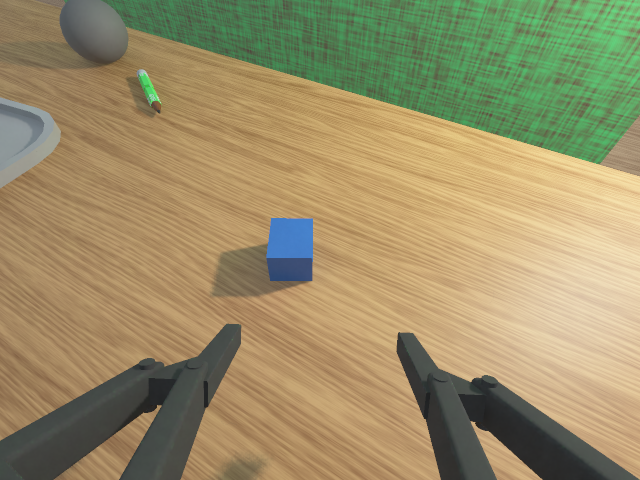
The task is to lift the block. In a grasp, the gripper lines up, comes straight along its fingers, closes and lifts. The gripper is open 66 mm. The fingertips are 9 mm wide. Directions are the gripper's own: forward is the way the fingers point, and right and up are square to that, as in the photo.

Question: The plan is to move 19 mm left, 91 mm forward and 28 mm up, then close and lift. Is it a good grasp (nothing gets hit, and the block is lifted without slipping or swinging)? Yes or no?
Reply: Yes

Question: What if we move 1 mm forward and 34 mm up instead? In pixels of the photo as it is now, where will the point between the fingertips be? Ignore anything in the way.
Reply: [322, 259]

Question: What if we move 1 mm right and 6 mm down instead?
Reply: [321, 350]

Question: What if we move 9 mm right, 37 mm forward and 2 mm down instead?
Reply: [336, 310]

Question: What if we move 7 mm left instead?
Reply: [301, 337]
